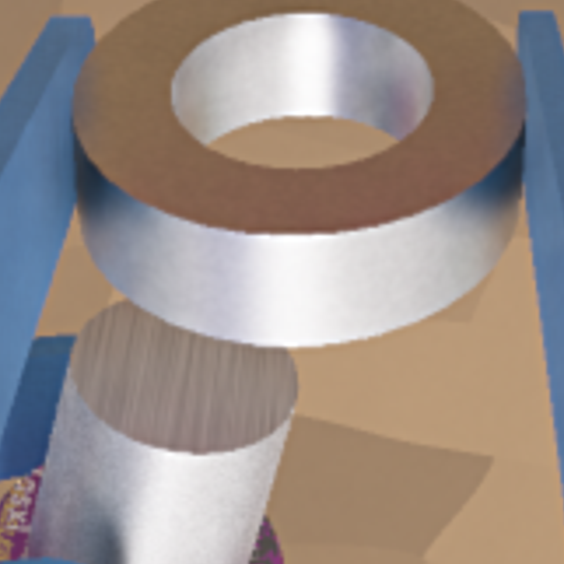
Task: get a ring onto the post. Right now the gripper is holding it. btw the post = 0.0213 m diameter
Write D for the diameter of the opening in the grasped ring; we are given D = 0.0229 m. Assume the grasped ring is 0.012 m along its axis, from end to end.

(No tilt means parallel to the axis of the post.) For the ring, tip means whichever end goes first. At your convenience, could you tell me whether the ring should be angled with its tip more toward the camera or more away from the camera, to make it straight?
Toward
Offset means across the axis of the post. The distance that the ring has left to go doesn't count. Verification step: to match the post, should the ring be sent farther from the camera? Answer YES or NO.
NO
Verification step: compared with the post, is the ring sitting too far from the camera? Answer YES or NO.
YES
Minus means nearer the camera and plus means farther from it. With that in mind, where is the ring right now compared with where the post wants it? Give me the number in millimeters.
+3 mm
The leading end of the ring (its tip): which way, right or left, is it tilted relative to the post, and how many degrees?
Right, 12°
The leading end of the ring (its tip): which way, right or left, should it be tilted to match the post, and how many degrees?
Left, 12°
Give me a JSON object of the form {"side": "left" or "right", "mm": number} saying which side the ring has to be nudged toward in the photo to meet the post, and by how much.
{"side": "left", "mm": 6}
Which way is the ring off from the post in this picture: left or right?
right
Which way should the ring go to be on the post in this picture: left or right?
left
